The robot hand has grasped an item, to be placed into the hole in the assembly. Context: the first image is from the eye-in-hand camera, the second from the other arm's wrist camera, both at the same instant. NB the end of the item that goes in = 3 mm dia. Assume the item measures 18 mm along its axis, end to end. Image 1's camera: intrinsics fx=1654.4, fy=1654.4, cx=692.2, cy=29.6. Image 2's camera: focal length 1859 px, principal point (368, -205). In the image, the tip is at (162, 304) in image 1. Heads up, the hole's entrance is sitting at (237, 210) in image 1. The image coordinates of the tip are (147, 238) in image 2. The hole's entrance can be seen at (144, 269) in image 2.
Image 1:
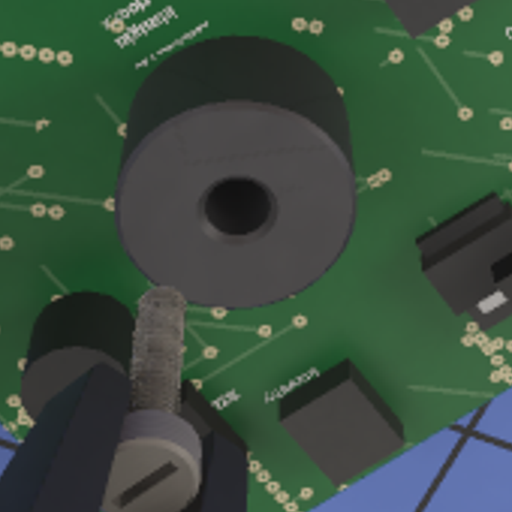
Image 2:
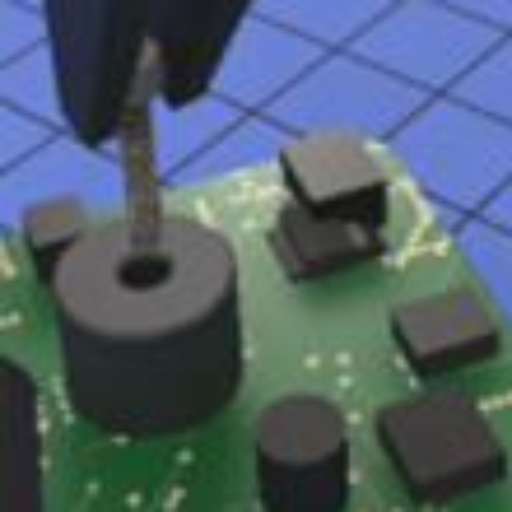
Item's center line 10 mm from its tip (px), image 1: (153, 395)
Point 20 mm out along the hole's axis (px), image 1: (234, 376)
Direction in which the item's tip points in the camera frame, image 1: [-0.24, -0.38, 0.89]
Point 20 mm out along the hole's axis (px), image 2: (122, 81)
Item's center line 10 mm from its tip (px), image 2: (136, 141)
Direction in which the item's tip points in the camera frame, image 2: [0.03, 0.89, 0.45]
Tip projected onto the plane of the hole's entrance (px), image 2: (155, 308)
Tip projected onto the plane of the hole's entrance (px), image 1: (168, 245)
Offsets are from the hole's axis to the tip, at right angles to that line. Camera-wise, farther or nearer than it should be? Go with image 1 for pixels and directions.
Farther
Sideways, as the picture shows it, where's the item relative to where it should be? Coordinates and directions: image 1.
Too far left
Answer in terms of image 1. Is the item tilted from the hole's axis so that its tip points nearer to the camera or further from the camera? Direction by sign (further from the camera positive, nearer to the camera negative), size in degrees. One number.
0
